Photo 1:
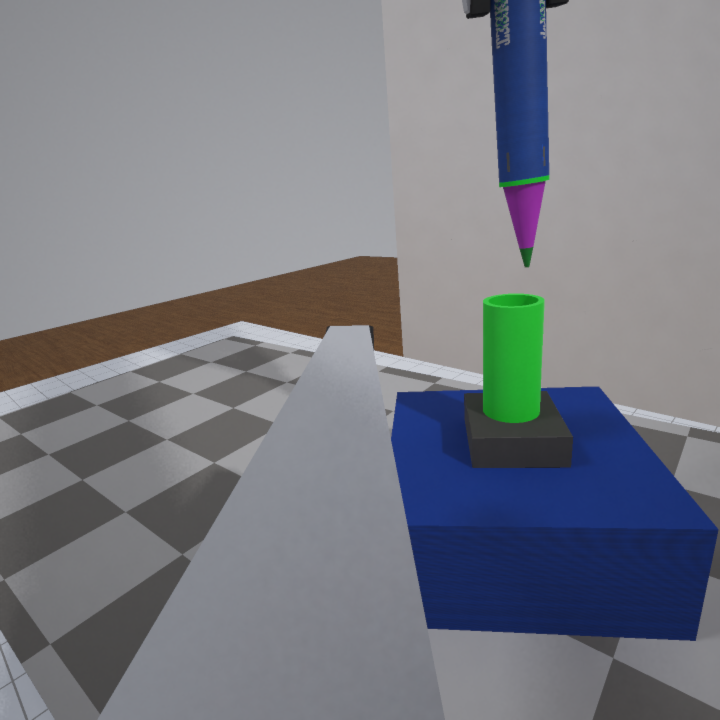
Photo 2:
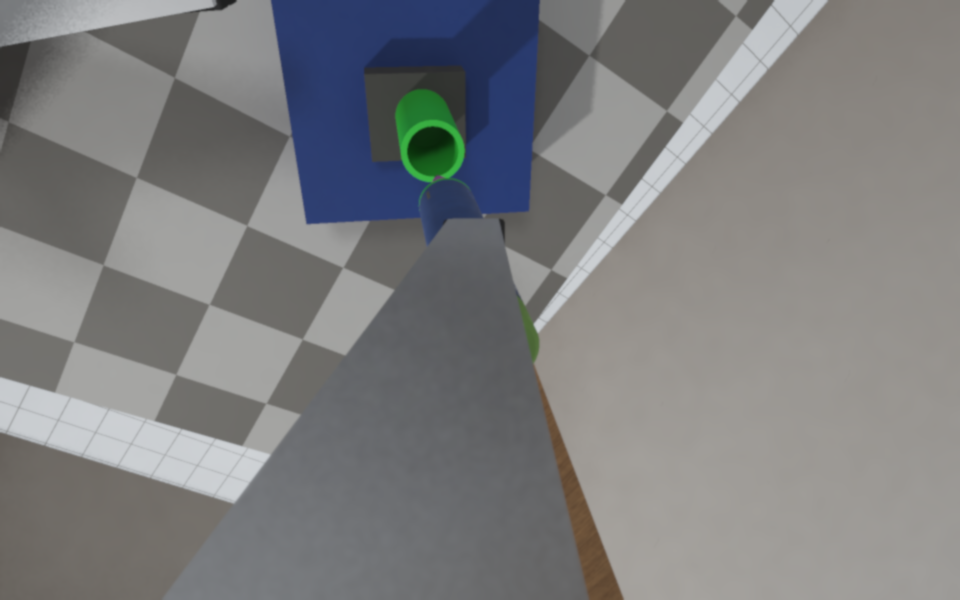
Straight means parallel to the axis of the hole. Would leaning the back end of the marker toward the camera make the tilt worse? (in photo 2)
Yes

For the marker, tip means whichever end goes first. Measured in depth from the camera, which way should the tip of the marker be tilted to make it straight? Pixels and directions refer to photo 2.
Toward the camera

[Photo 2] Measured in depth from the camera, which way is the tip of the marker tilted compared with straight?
Away from the camera

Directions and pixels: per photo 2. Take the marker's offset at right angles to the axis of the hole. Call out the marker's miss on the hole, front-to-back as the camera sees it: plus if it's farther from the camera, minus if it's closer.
+4.9 mm

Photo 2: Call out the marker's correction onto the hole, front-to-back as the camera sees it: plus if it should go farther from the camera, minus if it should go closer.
-4.9 mm
